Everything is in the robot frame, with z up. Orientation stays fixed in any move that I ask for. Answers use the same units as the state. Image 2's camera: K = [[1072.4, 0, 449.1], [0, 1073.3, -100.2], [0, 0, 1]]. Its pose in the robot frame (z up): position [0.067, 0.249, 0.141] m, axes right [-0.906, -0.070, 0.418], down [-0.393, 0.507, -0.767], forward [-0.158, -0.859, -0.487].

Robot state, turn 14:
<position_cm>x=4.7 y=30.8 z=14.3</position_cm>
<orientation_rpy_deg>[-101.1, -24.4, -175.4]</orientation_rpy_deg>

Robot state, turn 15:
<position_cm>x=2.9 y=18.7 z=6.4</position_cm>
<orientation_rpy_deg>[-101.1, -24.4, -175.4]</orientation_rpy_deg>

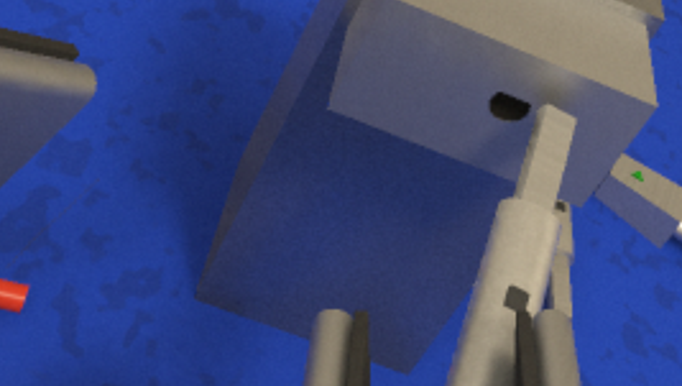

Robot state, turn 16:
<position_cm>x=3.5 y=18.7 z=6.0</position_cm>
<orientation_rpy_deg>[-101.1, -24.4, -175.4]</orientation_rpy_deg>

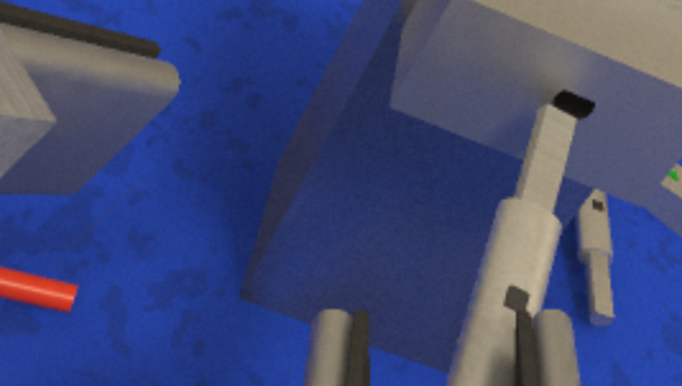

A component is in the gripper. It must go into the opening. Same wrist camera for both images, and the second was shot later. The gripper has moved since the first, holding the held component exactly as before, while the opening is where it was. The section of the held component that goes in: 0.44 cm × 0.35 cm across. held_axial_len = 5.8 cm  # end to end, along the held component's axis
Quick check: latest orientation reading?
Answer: [-101.1, -24.4, -175.4]

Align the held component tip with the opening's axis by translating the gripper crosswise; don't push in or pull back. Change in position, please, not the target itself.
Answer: x=-0.2 y=0.0 z=0.1

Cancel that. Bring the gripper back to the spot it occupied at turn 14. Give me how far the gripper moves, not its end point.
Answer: x=1.2 y=12.1 z=8.3
